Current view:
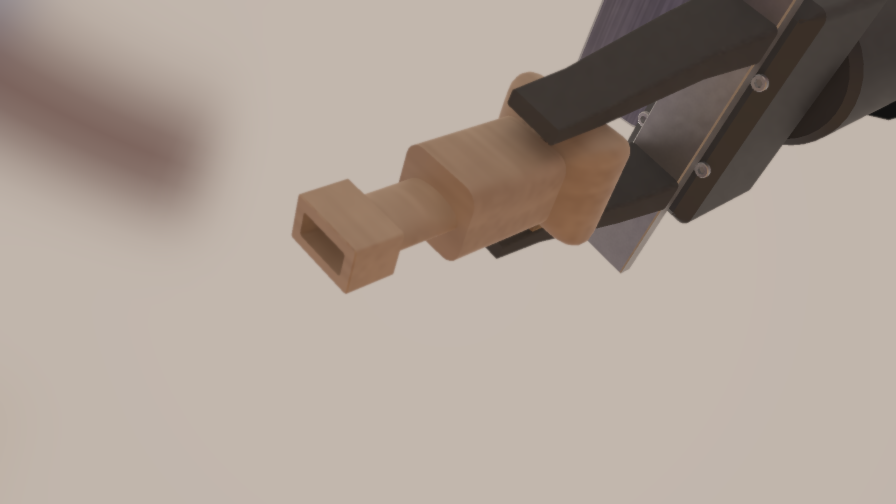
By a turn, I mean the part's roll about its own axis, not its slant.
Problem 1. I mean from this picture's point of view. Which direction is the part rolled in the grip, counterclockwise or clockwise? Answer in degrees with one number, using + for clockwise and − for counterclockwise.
-5
